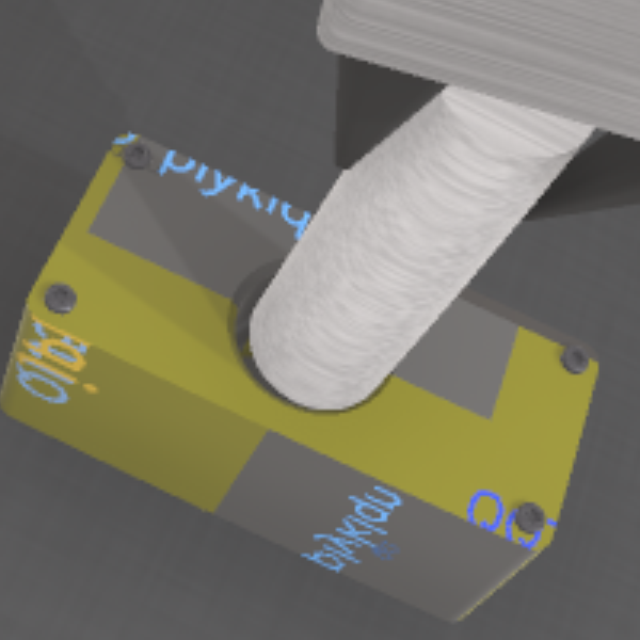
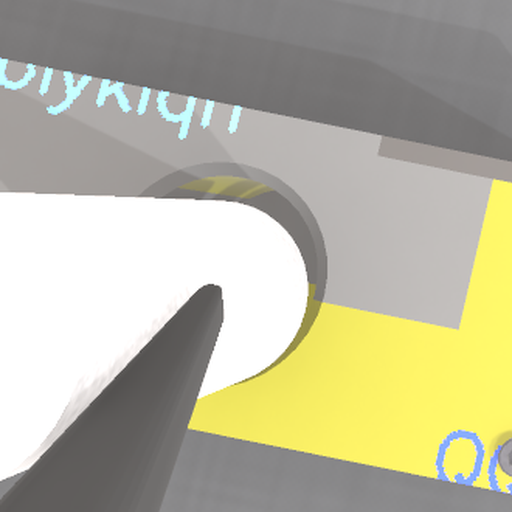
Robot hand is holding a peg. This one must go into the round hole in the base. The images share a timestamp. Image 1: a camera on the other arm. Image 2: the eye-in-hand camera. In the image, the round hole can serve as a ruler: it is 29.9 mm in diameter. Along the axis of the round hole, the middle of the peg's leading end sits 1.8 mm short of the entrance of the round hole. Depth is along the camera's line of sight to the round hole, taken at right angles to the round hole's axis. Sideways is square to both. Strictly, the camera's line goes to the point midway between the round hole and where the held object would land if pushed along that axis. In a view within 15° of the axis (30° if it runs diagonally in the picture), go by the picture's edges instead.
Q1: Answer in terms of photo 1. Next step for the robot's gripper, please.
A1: Tilt the peg's tail end 3° to the left, pivoting on its leading end. Shift the peg 1.7 mm to the left and 2.4 mm away from the viewer. Then push it straight in.
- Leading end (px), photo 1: [318, 342]
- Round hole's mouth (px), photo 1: [313, 333]
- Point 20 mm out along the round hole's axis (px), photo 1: [347, 279]
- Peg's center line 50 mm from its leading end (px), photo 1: [422, 204]
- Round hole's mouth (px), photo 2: [214, 273]
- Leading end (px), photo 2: [214, 292]
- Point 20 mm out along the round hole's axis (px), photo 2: [164, 274]
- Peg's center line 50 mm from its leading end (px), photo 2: [82, 316]
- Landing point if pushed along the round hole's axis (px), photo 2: [218, 292]
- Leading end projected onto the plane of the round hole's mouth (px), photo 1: [315, 347]

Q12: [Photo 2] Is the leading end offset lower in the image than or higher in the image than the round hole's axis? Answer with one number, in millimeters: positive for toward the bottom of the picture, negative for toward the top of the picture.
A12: 2.8

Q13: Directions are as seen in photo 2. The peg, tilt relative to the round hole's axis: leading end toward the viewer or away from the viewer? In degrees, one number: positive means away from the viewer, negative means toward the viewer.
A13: 2

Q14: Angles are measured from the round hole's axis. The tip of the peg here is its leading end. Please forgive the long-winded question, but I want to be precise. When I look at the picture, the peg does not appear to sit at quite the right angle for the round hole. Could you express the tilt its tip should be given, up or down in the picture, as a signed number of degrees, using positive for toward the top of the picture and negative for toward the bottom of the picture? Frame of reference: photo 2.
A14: -2°

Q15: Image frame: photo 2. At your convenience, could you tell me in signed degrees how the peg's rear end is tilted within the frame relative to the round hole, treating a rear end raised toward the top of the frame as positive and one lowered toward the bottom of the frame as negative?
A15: -2°
